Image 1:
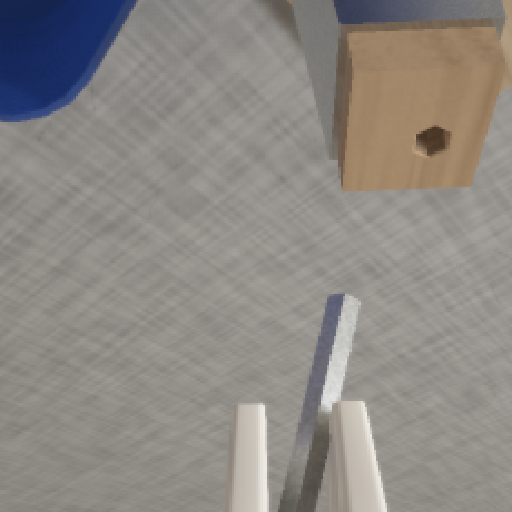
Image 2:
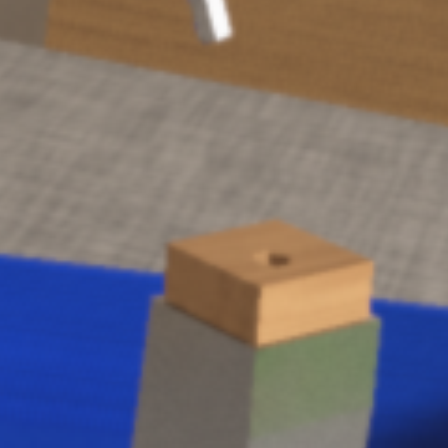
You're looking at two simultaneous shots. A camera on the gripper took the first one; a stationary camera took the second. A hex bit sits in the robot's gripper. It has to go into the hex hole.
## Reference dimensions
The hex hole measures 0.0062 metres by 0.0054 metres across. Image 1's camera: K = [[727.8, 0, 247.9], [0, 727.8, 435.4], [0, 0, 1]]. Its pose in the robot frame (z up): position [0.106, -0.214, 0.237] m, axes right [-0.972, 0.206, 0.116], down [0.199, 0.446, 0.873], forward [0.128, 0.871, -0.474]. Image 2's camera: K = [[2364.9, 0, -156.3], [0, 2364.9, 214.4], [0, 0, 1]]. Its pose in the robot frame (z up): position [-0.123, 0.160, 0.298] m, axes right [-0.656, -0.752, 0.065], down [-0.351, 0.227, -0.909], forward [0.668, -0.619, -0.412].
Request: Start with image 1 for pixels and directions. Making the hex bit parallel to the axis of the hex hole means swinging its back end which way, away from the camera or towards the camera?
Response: Towards
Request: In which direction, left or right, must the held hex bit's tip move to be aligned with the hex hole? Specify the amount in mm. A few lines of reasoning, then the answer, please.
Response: Tip at (344, 300), hex hole at (431, 142)
Gap along the axis ≈ 32.3 mm
Pushed straight in, it lands at (329, 148)
Its miss has a component of 102.5 px left
Scale that way ≈ 6.16 px/mm
Offset = 102.5 / 6.16 = 16.6 mm
=> 16.6 mm right
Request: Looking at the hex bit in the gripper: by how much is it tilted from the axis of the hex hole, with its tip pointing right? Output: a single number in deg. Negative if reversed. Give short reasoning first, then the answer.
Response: Tip at (344, 300)
30 mm back along its center line: (300, 494)
If it were straight, that would be at (362, 486)
The difference has a component of 66.1 px left
At about 7.59 px/mm, that's 66.1 / 7.59 = 8.7 mm
Its back end leans asin(8.7 / 30) = 17° that way, so its tip points right
=> 17
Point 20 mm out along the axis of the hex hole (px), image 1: (449, 231)
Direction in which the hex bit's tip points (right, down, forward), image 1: [0.23, -0.93, 0.29]
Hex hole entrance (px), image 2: (272, 258)
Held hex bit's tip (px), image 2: (215, 38)
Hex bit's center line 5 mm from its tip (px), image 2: (207, 9)
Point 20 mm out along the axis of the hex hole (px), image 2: (282, 139)
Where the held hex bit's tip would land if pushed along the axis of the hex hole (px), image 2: (202, 227)
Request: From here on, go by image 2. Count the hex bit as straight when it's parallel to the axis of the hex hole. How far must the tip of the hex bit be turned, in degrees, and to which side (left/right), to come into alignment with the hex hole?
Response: 18 degrees, left
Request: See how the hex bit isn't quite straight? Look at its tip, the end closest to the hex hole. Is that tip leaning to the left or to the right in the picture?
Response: Right
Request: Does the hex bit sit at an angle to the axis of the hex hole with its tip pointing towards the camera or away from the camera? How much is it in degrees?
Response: 4 degrees towards
